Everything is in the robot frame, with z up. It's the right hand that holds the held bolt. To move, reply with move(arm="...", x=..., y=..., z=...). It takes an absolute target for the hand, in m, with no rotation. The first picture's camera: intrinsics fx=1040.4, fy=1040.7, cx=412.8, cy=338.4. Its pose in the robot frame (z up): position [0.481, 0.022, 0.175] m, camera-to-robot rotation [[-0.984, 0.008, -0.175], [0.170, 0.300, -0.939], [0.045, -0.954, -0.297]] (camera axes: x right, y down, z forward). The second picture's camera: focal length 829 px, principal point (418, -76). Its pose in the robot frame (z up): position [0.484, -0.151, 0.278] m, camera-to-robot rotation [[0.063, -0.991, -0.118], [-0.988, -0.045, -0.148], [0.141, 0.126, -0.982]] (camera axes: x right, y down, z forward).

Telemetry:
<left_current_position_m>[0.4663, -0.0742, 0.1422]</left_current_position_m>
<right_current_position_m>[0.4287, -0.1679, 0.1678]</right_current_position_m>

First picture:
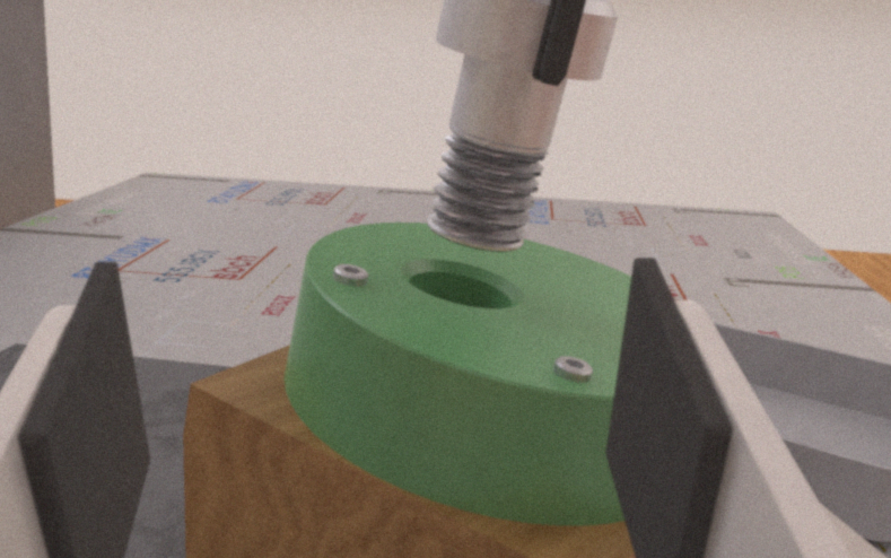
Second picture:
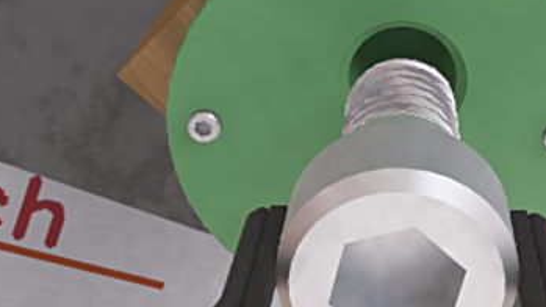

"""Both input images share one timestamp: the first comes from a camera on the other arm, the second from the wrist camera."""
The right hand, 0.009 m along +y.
move(arm="right", x=0.4287, y=-0.1589, z=0.1678)
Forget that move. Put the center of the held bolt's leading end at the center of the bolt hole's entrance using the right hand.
move(arm="right", x=0.4302, y=-0.1692, z=0.1579)
